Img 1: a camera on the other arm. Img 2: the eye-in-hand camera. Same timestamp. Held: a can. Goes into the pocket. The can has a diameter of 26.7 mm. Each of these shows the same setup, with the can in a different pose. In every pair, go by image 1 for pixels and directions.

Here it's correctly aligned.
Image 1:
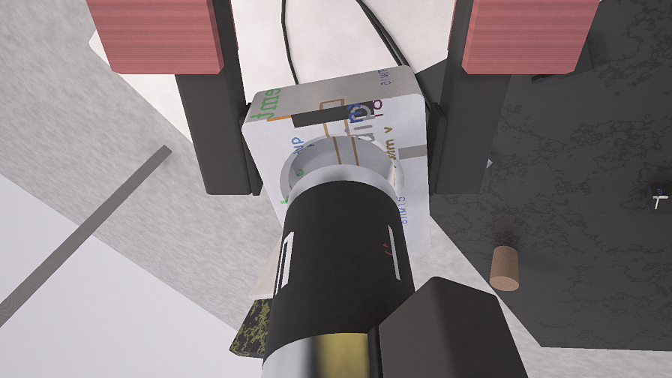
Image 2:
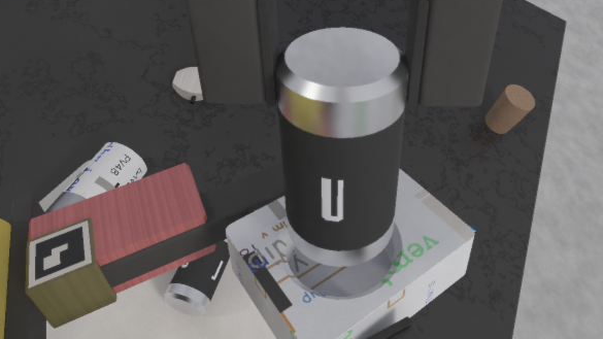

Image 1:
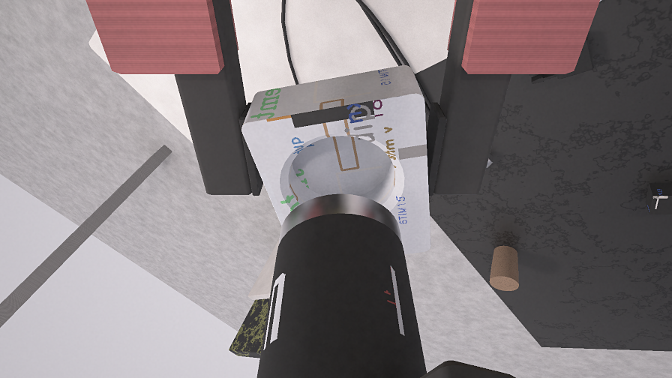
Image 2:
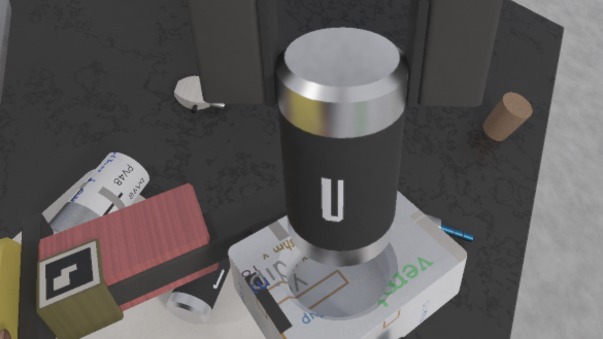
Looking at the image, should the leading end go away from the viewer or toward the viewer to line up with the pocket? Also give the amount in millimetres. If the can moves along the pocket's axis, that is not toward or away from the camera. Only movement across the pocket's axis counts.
toward, 0.4 mm
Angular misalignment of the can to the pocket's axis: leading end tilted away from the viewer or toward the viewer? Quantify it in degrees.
away, 0.1°
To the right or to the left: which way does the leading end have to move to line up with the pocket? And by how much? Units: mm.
right, 0.7 mm
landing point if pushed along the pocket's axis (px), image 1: (339, 187)

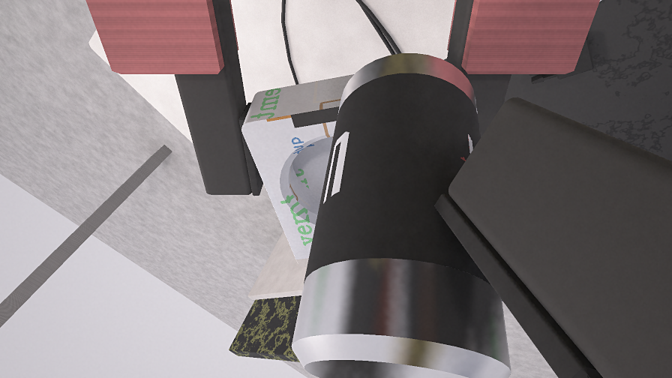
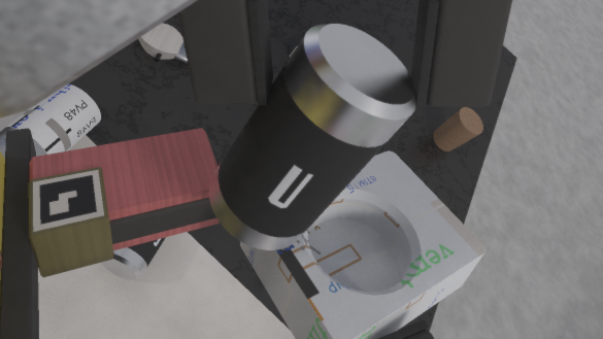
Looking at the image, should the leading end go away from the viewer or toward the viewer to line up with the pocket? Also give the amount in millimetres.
away, 23.5 mm
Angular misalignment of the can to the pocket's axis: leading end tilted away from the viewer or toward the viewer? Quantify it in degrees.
toward, 12.8°
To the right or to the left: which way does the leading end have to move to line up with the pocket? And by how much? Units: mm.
left, 17.0 mm
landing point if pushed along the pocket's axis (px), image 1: (402, 94)

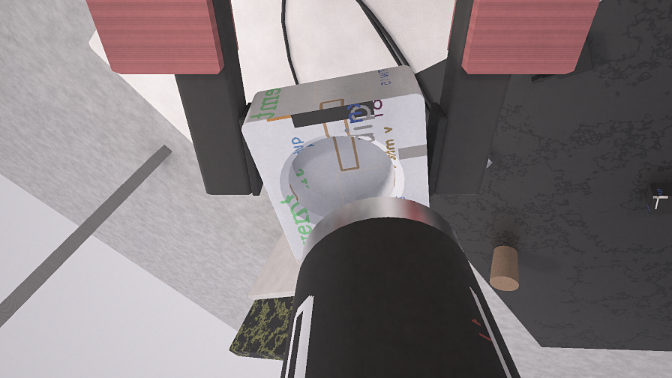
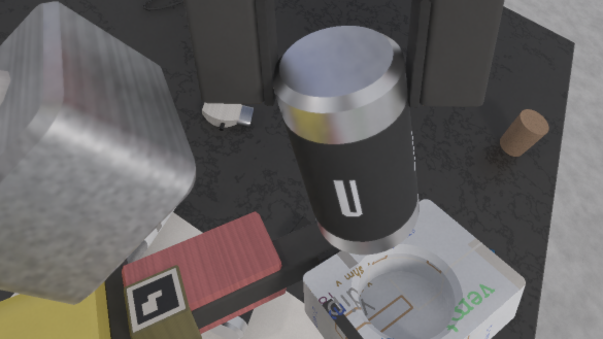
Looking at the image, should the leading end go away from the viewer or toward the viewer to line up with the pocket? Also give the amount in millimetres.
away, 10.5 mm
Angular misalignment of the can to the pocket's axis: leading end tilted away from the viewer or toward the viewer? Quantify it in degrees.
away, 11.6°
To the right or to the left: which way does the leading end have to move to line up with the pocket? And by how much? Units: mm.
left, 6.9 mm
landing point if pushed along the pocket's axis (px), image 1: (367, 151)
